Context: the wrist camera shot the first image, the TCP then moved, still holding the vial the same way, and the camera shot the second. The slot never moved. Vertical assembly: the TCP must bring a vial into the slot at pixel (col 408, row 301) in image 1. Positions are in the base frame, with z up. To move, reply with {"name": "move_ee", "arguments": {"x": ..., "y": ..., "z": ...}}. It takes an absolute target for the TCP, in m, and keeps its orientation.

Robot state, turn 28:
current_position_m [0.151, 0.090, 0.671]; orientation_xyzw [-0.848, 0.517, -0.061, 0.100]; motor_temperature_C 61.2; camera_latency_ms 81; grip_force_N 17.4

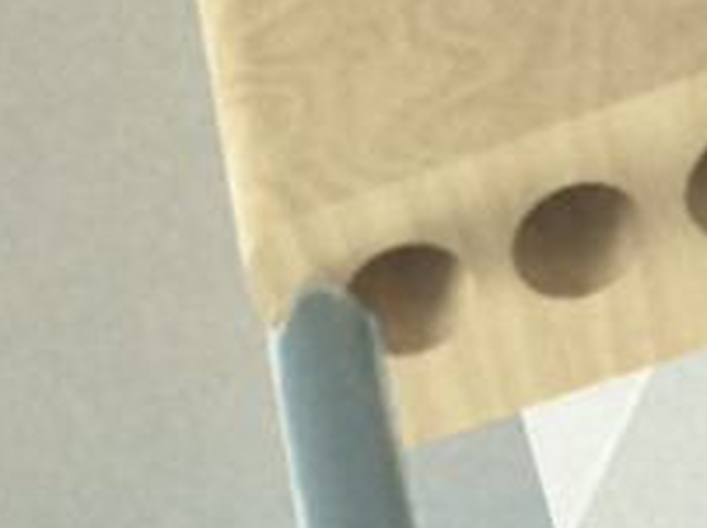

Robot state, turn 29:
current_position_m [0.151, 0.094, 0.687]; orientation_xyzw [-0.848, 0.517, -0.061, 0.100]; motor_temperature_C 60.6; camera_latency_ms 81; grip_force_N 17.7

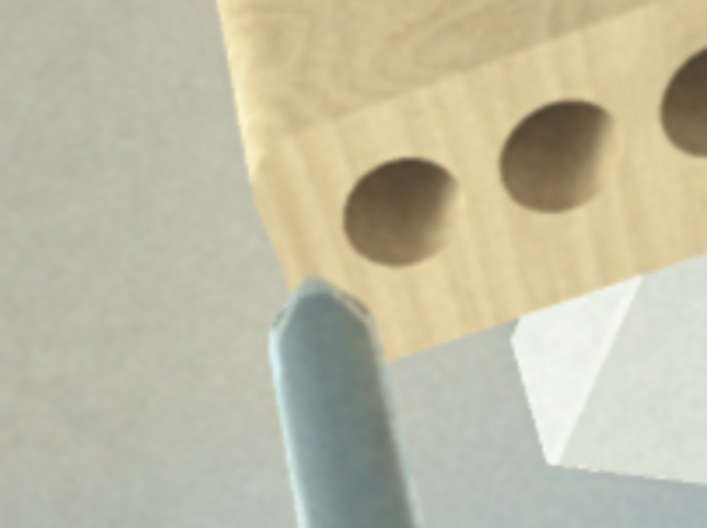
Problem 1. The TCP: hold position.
{"name": "move_ee", "arguments": {"x": 0.151, "y": 0.094, "z": 0.687}}
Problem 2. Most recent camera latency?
81 ms
